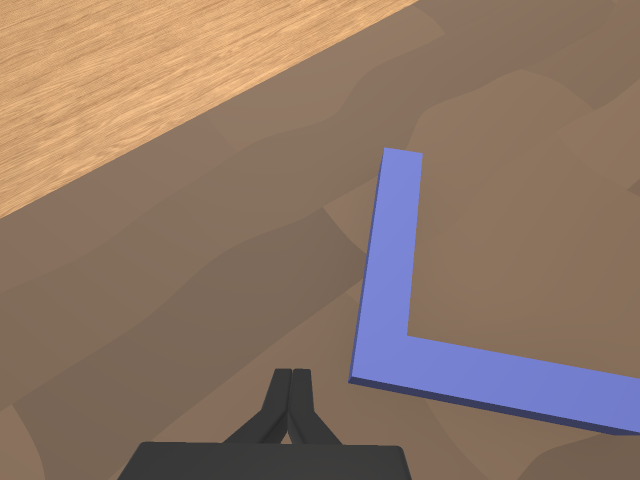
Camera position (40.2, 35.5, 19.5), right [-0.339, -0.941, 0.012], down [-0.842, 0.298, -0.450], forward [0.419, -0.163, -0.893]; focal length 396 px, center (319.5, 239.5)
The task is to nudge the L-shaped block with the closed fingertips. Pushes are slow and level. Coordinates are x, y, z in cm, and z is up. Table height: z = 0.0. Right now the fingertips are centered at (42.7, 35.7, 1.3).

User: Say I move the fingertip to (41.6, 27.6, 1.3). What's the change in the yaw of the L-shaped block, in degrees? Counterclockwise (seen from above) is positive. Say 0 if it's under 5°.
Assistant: 31

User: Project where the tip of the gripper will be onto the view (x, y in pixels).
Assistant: (467, 342)

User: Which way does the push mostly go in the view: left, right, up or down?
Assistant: right

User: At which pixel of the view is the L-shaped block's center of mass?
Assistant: (439, 311)

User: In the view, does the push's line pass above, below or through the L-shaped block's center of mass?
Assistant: Below it

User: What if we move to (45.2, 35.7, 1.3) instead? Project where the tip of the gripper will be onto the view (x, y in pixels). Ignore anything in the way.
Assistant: (276, 327)

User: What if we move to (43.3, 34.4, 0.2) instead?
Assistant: (314, 362)
